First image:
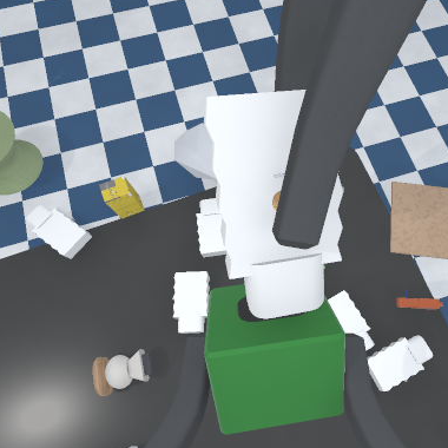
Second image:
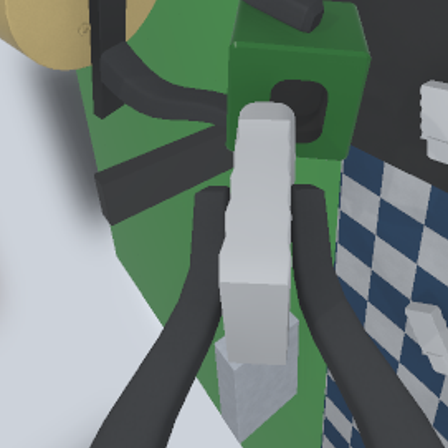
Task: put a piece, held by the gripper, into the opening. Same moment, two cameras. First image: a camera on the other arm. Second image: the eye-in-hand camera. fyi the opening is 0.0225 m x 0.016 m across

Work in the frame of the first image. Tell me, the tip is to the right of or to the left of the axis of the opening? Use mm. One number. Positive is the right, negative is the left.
3.7

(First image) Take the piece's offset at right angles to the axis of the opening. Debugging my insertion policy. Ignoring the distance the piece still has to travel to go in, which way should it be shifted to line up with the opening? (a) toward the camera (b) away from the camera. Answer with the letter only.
b

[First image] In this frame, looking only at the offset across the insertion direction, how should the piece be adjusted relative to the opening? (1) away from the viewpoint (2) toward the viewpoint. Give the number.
1

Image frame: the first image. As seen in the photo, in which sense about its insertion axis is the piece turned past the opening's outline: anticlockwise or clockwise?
anticlockwise
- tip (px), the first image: [284, 301]
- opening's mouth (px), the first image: [272, 304]
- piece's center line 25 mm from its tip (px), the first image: [279, 218]
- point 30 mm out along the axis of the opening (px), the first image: [264, 213]
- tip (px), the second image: [267, 131]
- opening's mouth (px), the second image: [296, 113]
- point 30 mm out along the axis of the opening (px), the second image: [298, 195]
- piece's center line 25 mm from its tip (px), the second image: [262, 203]
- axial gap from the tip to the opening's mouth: 5.7 mm
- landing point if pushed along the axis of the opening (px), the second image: [268, 118]
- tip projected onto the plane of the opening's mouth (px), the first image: [286, 317]
